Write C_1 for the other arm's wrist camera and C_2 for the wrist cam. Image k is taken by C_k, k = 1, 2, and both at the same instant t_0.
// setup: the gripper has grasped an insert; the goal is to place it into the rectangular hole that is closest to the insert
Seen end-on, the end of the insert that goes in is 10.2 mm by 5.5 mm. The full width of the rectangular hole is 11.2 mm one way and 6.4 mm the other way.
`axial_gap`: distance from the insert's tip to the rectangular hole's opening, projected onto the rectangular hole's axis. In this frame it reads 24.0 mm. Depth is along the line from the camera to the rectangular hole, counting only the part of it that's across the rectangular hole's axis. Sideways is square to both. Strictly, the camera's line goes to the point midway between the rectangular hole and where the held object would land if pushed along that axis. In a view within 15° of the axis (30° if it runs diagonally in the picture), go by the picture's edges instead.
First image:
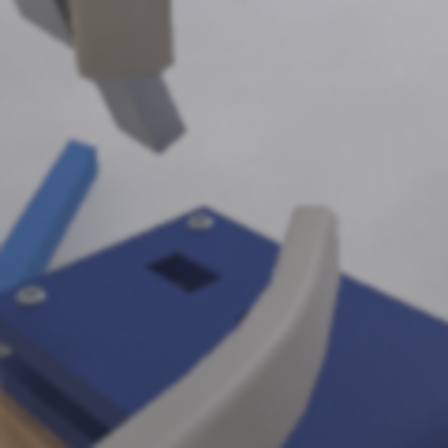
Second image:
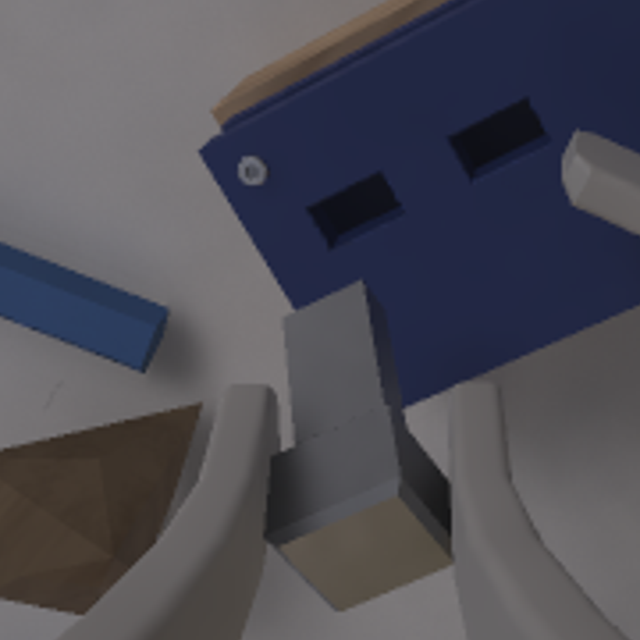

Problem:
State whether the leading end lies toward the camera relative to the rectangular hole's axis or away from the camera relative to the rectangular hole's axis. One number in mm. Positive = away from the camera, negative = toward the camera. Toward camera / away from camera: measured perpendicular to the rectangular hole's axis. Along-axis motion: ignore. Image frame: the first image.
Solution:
-2.0
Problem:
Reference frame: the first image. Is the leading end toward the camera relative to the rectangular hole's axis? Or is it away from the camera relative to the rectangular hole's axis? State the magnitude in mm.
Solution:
toward, 2.0 mm
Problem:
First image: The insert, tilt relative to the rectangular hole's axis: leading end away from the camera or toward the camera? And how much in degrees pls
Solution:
away, 18°
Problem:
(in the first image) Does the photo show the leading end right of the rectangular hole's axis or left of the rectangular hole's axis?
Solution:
left
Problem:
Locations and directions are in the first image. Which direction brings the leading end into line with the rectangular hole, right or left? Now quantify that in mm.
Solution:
right, 2.8 mm
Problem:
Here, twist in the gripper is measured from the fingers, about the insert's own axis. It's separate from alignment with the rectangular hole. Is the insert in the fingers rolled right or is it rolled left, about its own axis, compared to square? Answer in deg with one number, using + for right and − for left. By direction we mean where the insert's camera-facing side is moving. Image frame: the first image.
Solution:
25
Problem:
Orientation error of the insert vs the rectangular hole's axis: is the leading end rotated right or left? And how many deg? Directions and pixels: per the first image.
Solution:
right, 17°
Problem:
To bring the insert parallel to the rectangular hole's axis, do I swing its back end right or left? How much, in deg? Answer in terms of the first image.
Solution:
right, 17°
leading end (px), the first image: [152, 132]
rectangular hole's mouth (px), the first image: [183, 271]
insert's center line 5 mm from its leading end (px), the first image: [140, 107]
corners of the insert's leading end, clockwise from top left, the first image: [123, 129], [145, 111], [183, 135], [160, 154]
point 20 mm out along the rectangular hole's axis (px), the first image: [173, 151]
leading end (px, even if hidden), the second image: [333, 310]
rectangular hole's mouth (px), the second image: [355, 212]
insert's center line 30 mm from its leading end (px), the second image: [363, 526]
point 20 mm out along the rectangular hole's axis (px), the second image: [325, 271]
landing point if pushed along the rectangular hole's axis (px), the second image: [368, 234]
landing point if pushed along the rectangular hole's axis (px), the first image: [165, 279]
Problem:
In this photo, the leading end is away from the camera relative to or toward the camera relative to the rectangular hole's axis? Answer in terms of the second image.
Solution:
away
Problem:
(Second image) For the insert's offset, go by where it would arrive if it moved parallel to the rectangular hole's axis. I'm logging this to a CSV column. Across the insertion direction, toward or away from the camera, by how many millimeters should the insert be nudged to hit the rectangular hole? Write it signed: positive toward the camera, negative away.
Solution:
2.1
